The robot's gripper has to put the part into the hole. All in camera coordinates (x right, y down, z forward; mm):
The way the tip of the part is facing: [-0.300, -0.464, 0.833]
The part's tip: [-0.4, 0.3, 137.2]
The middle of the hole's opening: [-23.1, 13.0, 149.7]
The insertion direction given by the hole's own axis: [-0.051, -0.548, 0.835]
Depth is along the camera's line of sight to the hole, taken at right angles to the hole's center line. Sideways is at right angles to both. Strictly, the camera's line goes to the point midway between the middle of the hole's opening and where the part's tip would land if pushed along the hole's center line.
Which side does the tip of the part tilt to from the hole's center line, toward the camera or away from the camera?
Away
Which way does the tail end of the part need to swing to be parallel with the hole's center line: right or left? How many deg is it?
14° left
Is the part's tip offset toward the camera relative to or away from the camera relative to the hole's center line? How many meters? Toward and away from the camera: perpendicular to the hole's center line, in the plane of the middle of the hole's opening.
0.0190 m toward
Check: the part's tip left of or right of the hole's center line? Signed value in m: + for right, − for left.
0.0213
